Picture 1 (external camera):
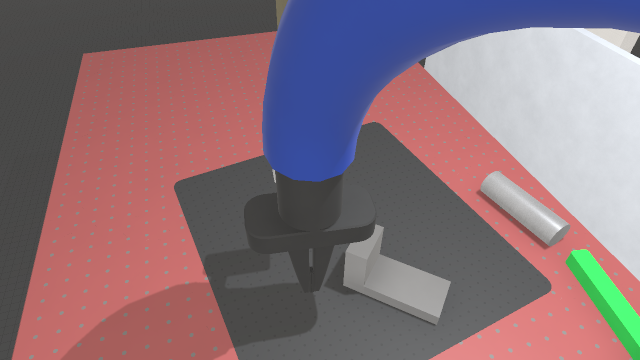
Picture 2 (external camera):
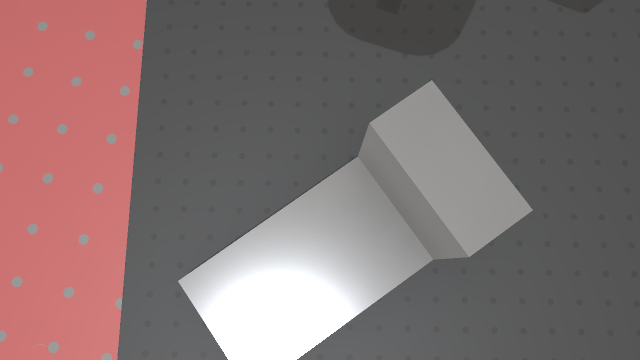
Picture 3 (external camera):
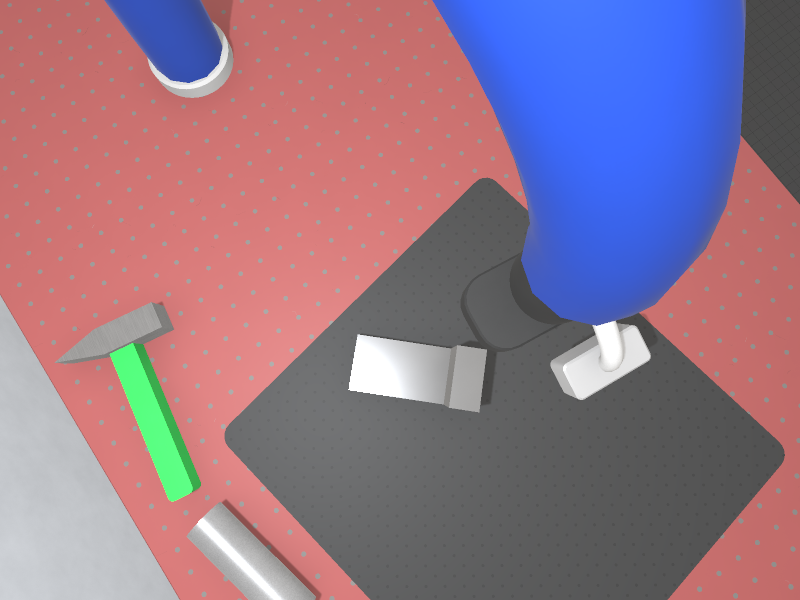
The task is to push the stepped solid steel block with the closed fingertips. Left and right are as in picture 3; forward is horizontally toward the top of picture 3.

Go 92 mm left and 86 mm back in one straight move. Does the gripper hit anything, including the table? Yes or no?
Yes
